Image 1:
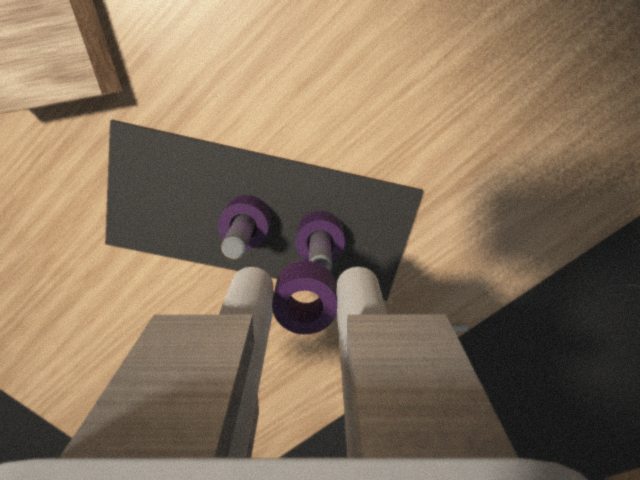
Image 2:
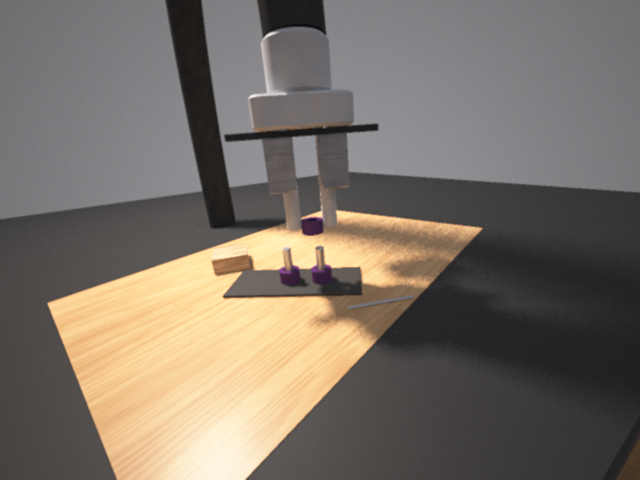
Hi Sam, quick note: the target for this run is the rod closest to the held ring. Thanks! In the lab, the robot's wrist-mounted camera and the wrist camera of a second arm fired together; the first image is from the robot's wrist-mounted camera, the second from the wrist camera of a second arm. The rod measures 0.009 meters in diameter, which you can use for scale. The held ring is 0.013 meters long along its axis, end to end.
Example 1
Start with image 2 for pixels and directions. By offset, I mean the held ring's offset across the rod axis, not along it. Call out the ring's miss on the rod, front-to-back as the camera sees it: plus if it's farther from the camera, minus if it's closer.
-0.9 mm

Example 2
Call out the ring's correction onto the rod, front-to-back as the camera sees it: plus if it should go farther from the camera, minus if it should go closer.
+0.9 mm

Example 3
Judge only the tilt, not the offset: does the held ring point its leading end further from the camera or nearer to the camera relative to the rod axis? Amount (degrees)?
0°

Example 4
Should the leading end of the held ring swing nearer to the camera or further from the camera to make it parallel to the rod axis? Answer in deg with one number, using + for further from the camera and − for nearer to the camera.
0

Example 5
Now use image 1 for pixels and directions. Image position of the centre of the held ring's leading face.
(305, 287)

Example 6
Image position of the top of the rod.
(320, 266)

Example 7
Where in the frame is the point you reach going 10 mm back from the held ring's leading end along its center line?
(305, 302)

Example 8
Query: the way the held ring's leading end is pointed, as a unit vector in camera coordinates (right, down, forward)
[0.00, -0.38, 0.92]

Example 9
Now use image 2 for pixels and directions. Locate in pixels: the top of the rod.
(319, 246)

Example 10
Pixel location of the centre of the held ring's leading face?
(313, 232)

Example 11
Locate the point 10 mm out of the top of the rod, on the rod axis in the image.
(318, 237)

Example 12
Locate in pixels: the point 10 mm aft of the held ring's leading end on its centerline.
(312, 222)

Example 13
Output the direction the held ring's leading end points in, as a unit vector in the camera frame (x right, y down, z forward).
[0.07, 0.94, 0.34]

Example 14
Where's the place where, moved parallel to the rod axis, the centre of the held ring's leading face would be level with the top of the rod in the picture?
(314, 247)

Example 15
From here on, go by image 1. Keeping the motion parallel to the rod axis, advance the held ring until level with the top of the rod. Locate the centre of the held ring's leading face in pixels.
(307, 267)
